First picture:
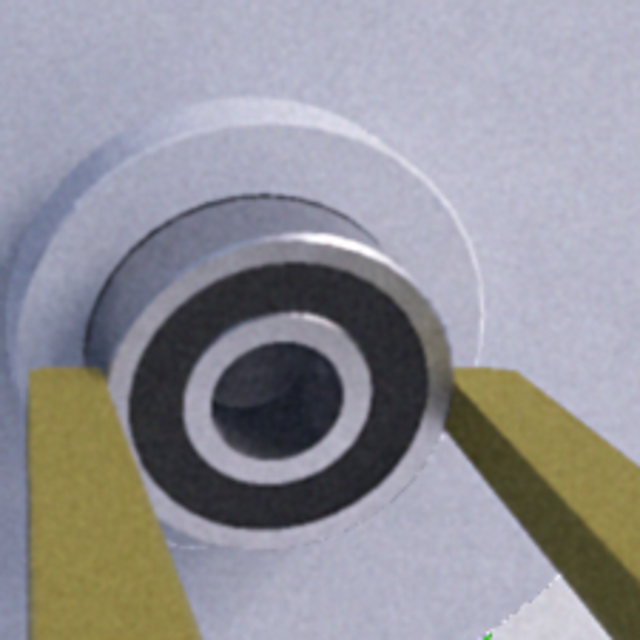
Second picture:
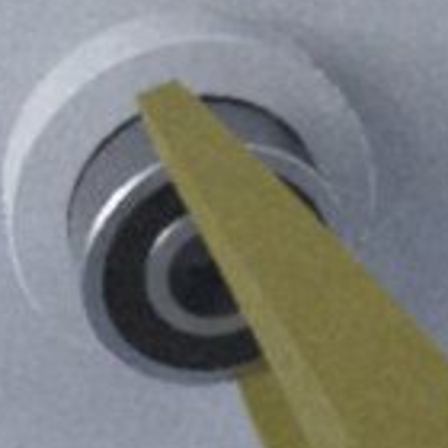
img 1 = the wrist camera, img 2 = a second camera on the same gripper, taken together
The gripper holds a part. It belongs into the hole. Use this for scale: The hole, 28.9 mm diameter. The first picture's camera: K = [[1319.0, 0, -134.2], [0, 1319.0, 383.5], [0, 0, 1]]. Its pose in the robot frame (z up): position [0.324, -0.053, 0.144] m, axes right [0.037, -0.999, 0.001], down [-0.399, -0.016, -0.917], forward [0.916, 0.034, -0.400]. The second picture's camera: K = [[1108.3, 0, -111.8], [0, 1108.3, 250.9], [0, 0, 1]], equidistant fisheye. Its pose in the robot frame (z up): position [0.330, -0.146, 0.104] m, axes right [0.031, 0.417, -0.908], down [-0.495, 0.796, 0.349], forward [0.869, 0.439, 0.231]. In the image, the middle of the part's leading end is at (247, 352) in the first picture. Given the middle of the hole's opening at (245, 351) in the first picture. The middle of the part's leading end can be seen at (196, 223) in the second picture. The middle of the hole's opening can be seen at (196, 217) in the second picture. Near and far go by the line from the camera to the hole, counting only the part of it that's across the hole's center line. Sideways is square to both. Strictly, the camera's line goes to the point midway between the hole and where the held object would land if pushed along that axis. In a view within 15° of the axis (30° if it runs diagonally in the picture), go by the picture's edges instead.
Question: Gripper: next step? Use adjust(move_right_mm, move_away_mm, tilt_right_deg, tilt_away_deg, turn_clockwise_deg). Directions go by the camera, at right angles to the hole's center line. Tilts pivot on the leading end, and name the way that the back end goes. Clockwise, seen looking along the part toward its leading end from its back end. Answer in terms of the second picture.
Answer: adjust(0.2, -0.1, 0, 0, 0)
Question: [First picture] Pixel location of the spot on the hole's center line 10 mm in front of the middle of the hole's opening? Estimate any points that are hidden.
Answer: (272, 396)
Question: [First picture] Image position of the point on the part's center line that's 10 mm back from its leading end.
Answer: (275, 399)
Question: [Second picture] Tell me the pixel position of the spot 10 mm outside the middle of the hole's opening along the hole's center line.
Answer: (217, 264)
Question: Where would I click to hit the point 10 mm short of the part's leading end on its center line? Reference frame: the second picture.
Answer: (217, 270)
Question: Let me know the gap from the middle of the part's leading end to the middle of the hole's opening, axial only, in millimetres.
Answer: 0.9 mm
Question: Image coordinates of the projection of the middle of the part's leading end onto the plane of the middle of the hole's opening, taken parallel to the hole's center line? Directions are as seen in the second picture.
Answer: (195, 219)
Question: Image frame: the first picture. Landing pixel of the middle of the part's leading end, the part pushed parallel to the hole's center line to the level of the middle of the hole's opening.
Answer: (244, 348)
